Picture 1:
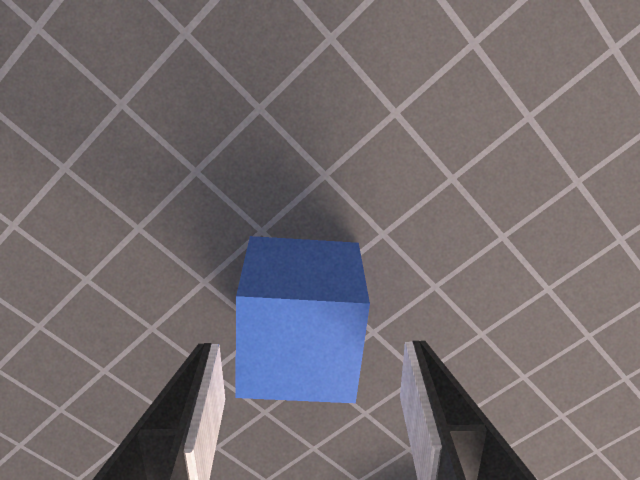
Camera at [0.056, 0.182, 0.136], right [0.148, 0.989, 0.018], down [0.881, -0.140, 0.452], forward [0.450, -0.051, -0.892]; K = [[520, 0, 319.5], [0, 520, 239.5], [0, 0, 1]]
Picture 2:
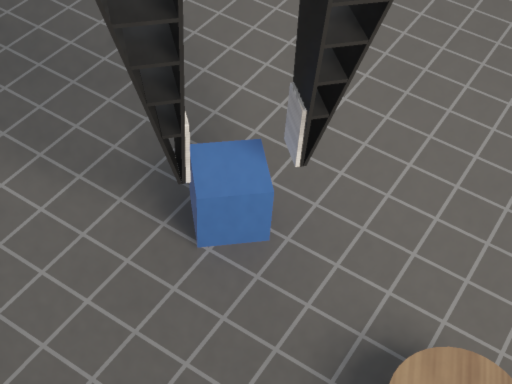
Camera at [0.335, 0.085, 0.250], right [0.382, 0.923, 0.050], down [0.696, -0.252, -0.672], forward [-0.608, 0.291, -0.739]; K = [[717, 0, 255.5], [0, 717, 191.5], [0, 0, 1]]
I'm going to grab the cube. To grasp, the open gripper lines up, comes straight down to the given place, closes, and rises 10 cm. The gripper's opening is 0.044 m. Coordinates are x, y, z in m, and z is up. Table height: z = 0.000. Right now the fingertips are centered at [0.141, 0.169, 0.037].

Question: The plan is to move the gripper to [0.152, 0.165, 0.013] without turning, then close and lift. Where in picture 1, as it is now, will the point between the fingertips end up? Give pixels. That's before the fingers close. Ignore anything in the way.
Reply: [303, 345]

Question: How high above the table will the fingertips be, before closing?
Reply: 0.013 m

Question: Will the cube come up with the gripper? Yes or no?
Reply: Yes
